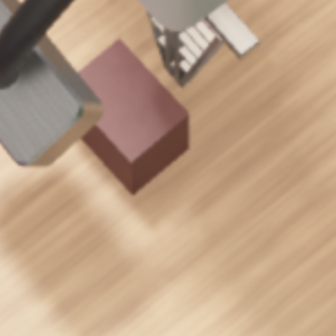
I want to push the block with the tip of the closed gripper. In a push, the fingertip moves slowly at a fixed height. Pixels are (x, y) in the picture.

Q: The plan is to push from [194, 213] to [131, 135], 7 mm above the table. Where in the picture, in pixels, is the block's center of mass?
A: [126, 118]

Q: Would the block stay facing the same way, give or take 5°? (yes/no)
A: yes
